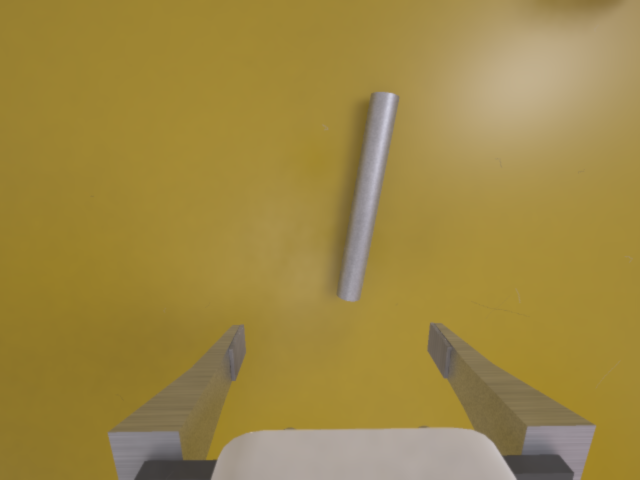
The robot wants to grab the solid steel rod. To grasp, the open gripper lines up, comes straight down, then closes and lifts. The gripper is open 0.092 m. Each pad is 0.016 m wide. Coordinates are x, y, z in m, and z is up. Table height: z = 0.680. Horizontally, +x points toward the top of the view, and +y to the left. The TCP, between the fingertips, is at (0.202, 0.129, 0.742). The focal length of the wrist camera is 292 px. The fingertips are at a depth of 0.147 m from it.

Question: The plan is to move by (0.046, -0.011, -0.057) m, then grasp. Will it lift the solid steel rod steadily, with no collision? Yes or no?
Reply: Yes

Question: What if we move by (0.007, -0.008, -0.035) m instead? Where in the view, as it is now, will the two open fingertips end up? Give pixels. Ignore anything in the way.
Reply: (270, 294) and (420, 293)
